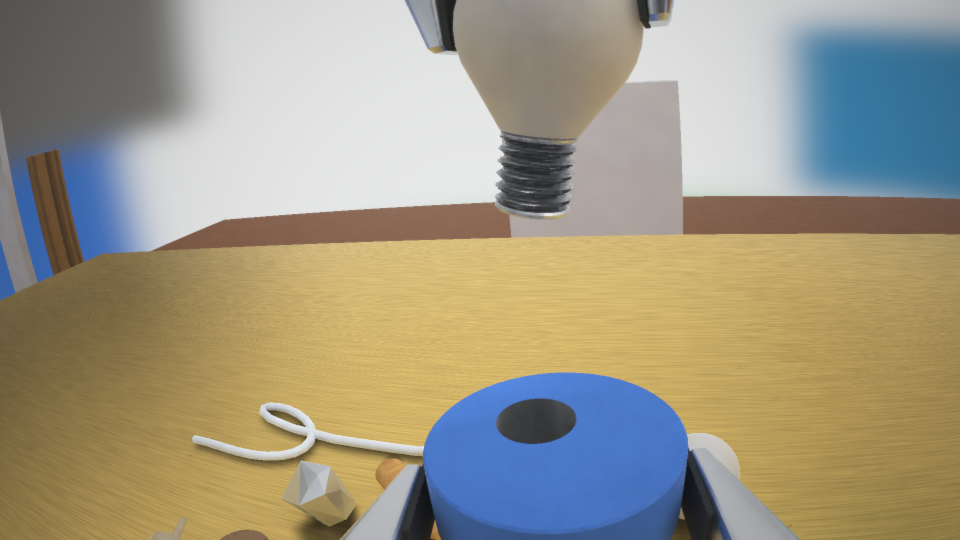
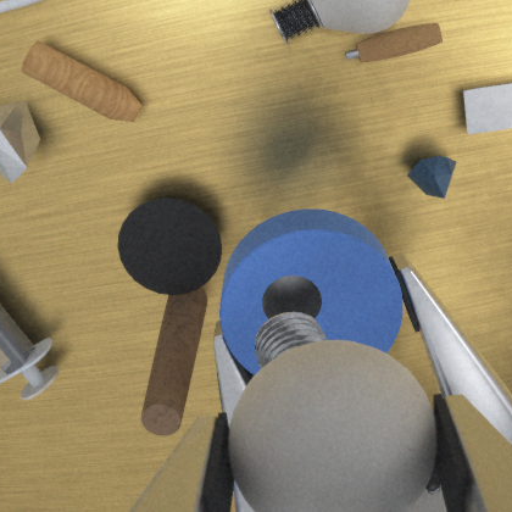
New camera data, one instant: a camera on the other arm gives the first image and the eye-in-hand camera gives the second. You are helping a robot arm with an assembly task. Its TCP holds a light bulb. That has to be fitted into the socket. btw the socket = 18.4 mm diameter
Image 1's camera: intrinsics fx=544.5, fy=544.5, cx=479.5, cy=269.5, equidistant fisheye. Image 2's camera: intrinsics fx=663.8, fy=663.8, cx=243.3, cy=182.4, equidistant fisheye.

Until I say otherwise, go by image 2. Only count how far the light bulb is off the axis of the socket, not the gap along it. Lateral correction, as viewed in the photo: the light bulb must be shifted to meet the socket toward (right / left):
Right

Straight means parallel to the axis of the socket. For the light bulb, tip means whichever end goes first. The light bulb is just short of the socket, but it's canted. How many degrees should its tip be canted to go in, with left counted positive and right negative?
-11°

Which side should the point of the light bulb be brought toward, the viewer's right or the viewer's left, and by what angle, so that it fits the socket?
The viewer's right, 11°

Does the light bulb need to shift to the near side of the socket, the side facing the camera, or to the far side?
far
